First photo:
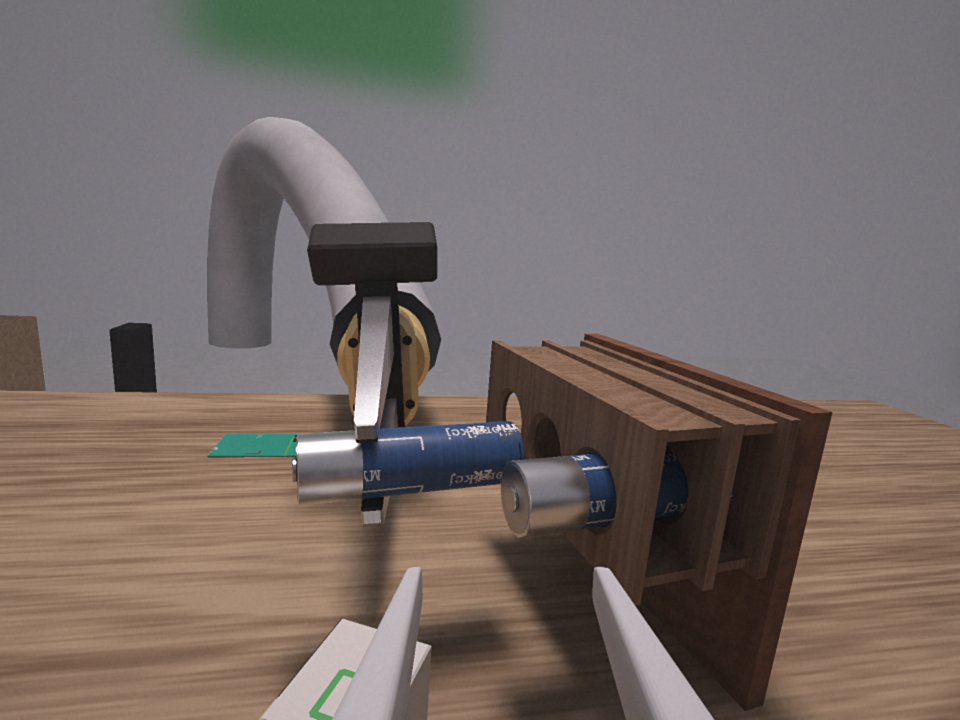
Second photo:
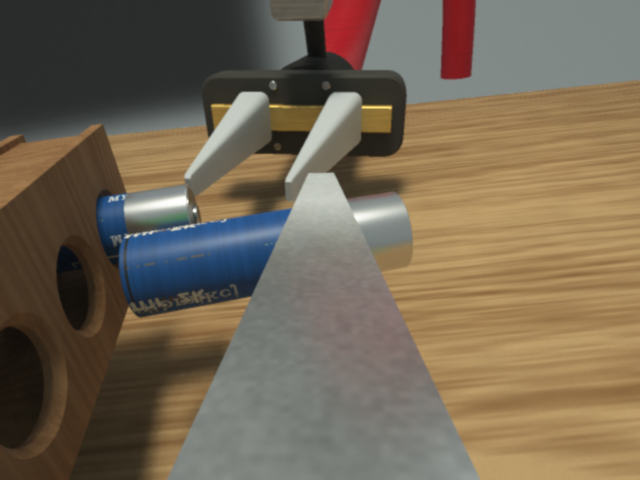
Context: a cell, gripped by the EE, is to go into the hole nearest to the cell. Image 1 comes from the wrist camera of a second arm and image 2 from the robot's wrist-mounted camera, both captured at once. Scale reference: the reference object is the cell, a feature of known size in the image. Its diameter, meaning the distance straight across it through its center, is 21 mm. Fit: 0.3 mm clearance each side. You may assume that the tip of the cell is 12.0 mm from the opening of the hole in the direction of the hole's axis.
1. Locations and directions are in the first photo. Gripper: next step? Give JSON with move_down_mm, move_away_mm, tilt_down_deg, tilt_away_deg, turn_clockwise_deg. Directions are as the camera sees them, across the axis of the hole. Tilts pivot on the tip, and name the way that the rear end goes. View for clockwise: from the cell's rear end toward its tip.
{"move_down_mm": -0.2, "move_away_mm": 0.1, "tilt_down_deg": 0, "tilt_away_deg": 0, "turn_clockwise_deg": 0}
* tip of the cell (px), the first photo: [512, 451]
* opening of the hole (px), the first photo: [543, 448]
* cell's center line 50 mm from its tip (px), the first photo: [365, 463]
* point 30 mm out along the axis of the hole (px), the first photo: [462, 454]
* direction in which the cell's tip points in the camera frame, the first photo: [0.94, -0.01, 0.35]
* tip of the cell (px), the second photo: [134, 276]
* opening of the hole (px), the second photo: [83, 285]
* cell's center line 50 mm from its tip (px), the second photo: [327, 242]
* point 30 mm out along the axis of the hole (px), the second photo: [206, 263]
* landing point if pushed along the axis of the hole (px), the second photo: [84, 285]
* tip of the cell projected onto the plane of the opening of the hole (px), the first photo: [543, 449]
